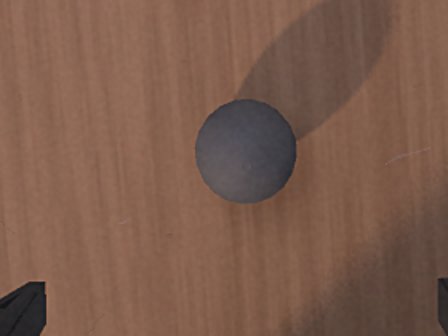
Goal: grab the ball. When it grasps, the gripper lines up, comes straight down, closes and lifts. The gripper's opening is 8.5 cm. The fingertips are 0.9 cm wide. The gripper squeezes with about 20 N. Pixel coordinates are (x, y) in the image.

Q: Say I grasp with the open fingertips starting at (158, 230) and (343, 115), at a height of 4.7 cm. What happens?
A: The fingers miss it, and close on air.
